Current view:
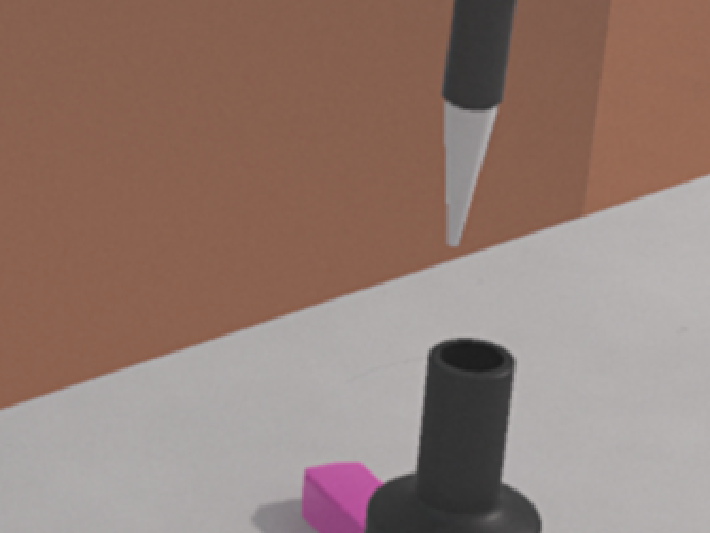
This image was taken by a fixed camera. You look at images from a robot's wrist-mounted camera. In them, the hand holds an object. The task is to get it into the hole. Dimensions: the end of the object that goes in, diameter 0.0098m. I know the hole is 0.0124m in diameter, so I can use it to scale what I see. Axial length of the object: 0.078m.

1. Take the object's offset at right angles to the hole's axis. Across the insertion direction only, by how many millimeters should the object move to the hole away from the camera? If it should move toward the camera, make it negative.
+2.0 mm
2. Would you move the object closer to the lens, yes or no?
No
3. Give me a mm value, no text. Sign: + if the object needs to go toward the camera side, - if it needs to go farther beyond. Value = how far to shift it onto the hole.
-2.0
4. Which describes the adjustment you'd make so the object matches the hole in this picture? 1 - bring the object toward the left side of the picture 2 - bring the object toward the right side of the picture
2
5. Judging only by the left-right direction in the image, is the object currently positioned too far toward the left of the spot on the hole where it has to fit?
Yes
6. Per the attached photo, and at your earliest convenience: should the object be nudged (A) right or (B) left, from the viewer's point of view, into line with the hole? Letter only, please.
A
